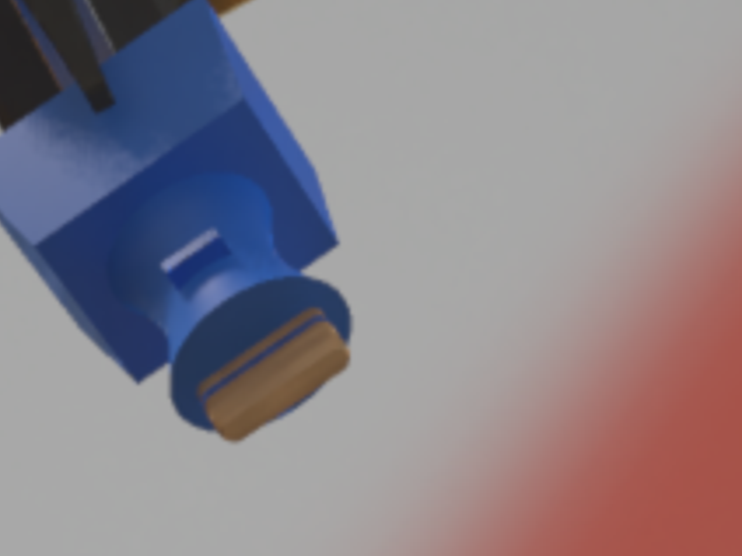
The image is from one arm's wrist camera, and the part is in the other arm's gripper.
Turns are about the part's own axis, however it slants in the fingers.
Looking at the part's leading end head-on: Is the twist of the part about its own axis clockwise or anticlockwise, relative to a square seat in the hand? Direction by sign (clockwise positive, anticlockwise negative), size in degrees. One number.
-6.3
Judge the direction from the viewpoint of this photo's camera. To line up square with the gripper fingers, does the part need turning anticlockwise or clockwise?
clockwise
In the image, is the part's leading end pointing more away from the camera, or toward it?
toward
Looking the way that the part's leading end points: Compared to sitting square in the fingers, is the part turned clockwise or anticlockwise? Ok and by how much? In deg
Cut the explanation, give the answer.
clockwise, 6.3°
